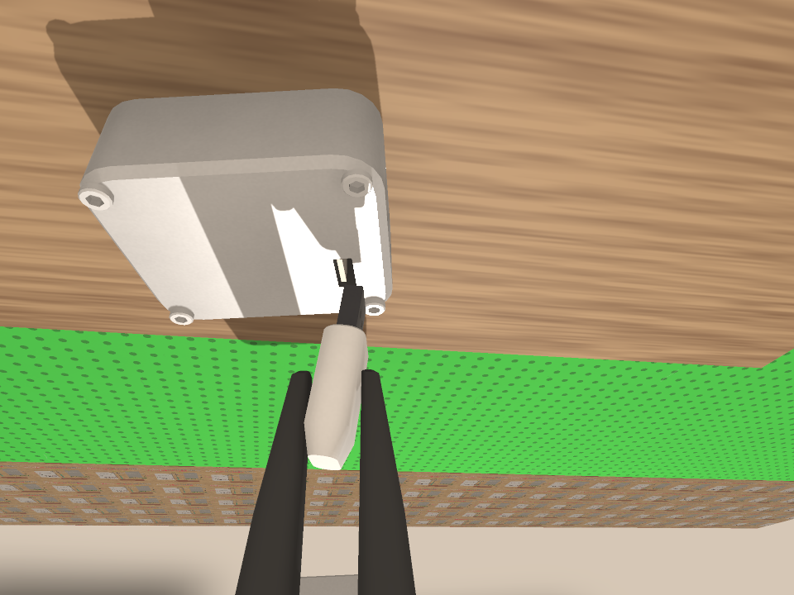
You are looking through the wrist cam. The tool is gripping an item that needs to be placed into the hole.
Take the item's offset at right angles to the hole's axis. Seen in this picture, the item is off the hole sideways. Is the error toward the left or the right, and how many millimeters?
Toward the right, 2.7 mm

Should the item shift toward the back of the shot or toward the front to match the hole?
Toward the back

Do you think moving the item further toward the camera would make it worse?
Yes

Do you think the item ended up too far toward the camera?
Yes

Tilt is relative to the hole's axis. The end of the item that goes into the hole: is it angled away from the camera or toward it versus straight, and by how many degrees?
Toward the camera, 4.0°

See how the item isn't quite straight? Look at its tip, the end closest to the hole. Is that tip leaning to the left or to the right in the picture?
Right
